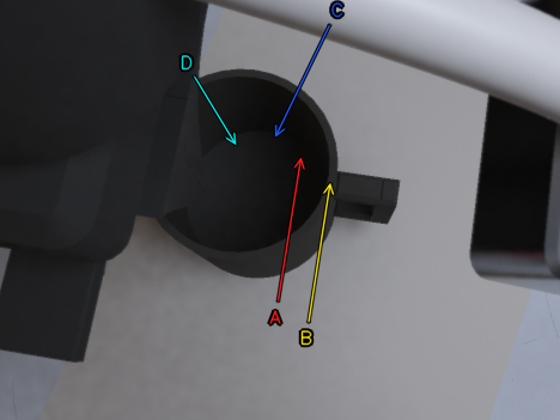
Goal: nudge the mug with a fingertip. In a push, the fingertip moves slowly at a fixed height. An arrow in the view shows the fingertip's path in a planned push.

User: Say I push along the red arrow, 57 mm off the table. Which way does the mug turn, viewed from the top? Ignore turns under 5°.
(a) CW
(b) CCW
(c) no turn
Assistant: b
